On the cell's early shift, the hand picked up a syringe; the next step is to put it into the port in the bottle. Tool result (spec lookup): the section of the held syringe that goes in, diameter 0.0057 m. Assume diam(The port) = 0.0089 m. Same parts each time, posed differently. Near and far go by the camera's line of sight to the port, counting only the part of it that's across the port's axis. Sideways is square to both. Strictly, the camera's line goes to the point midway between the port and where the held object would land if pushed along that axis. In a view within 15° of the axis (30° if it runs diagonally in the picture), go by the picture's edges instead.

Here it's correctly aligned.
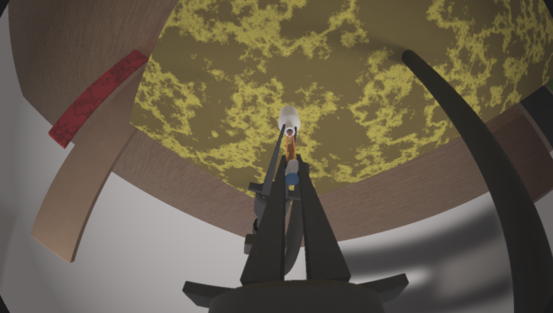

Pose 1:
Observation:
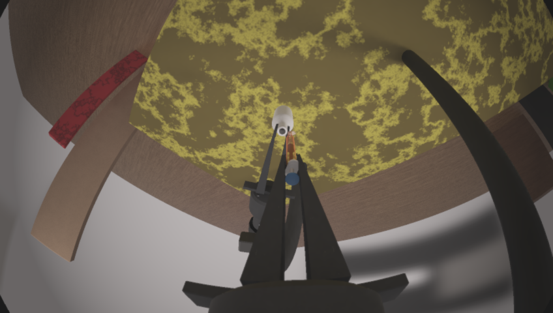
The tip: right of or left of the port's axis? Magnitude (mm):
right, 9.8 mm

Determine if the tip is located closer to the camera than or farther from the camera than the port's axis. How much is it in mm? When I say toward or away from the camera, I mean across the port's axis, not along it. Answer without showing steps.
closer, 0.9 mm

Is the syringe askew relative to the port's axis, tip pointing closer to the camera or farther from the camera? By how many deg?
0°
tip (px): (289, 132)
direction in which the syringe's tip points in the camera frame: [0.05, -0.44, 0.90]

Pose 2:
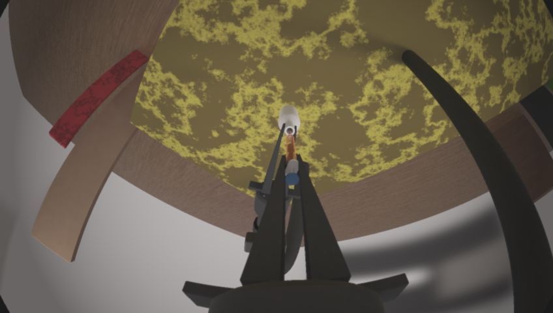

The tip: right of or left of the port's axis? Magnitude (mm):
0.0 mm

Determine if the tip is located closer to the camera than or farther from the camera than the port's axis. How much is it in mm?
0.0 mm

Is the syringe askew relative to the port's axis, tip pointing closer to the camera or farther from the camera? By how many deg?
0°
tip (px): (289, 132)
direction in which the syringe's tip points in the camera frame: [0.05, -0.44, 0.90]

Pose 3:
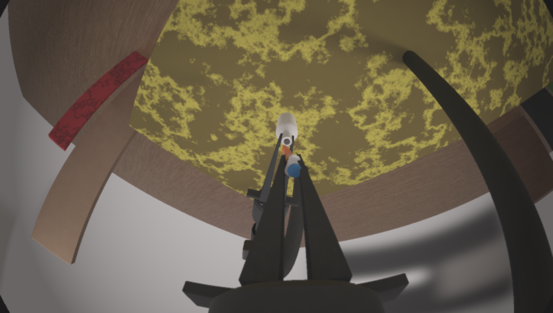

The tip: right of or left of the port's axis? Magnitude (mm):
left, 3.5 mm

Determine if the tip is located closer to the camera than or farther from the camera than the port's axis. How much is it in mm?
farther, 6.3 mm

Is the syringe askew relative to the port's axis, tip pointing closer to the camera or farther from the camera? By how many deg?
farther, 13°
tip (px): (284, 146)
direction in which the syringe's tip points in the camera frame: [-0.03, -0.22, 0.98]

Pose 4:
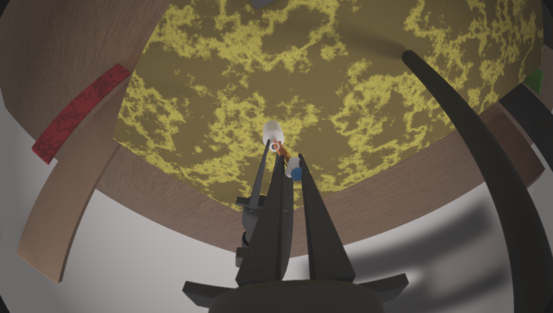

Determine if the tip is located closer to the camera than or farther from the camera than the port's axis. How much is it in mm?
closer, 10.6 mm

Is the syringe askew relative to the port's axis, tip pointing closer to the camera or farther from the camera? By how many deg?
farther, 3°
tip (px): (274, 140)
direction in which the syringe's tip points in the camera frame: [-0.17, -0.31, 0.94]

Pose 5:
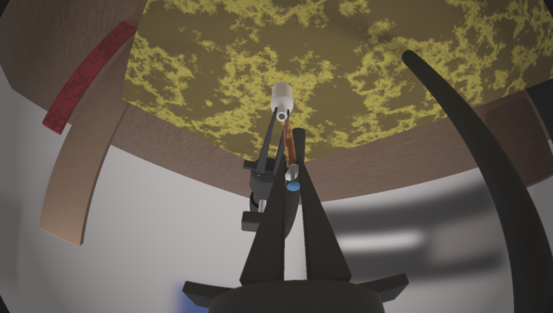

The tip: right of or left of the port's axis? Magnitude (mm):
right, 5.6 mm

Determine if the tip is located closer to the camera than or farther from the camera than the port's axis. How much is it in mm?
farther, 1.2 mm

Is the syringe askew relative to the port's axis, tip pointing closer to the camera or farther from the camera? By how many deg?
0°
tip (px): (286, 119)
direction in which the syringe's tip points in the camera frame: [-0.01, -0.62, 0.78]

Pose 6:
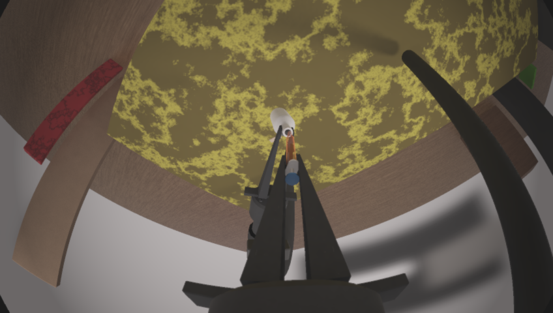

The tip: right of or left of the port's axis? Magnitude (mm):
right, 2.0 mm

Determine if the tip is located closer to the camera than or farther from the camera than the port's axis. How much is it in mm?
closer, 0.5 mm
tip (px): (289, 132)
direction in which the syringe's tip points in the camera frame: [0.05, -0.44, 0.90]
